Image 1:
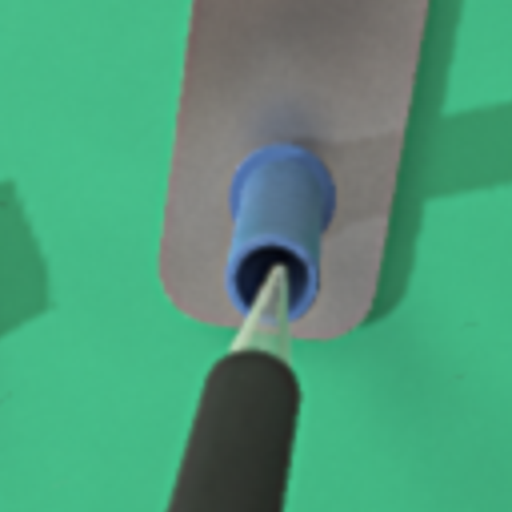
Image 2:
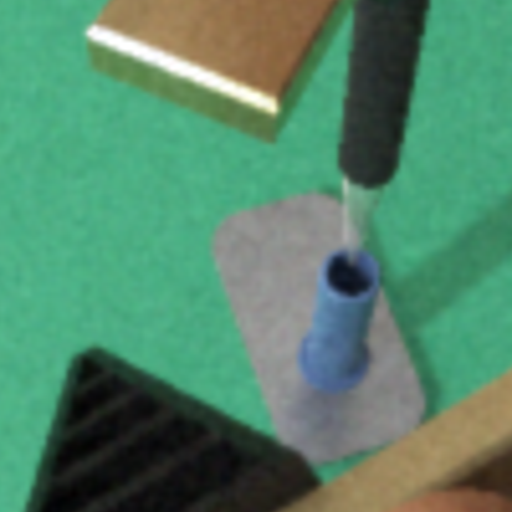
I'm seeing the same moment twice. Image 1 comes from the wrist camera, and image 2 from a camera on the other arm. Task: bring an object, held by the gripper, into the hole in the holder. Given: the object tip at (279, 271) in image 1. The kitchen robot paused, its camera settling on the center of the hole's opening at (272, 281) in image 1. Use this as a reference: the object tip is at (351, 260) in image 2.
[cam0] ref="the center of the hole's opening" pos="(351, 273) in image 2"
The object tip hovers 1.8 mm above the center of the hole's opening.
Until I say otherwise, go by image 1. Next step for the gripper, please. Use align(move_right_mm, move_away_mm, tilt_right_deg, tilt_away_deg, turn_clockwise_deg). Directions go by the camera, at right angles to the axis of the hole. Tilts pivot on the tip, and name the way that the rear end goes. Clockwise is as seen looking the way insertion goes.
align(-0.8, 2.0, 2, -2, 0)
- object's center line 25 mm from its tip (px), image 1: (264, 340)
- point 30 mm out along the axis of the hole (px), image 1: (262, 359)
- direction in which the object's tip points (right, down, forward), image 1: [0.03, -0.42, 0.91]
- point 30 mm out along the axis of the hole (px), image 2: (365, 200)
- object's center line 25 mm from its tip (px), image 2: (361, 203)
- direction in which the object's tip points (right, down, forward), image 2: [0.09, 0.42, 0.90]
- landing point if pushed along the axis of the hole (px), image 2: (351, 264)
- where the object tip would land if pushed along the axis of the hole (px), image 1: (280, 267)
